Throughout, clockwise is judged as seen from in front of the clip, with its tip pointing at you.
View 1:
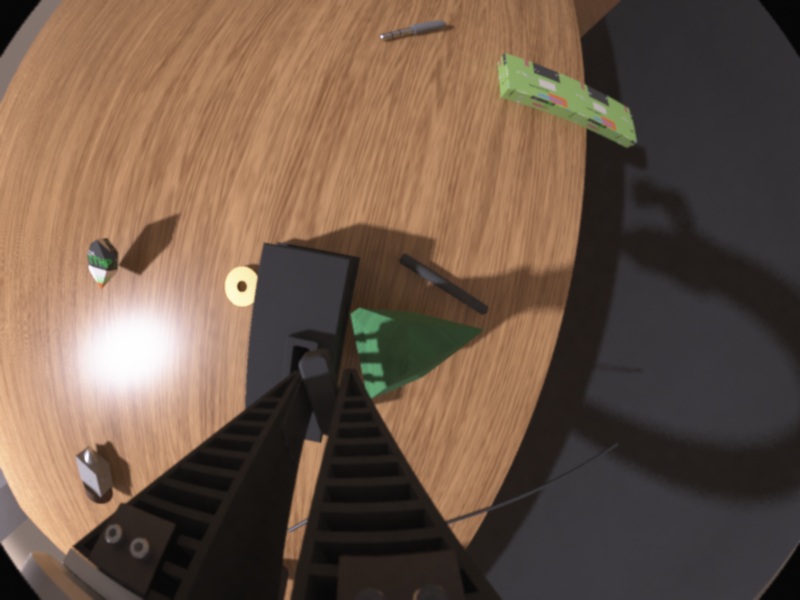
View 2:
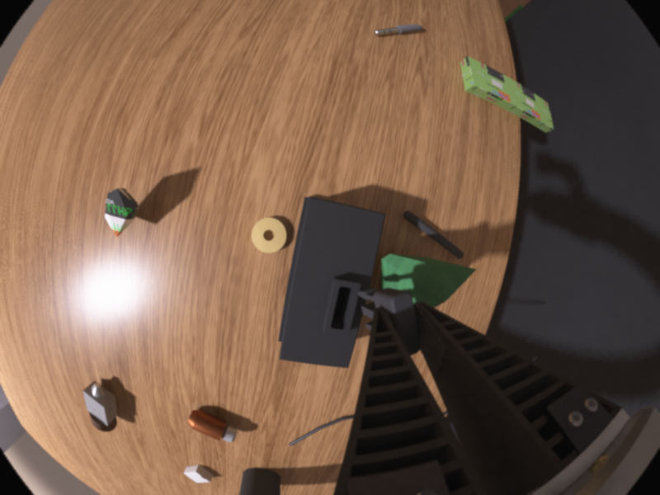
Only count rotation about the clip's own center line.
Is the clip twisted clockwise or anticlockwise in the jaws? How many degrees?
Clockwise, 11°

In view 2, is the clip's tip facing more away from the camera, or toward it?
Away

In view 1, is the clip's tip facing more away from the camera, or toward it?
Away
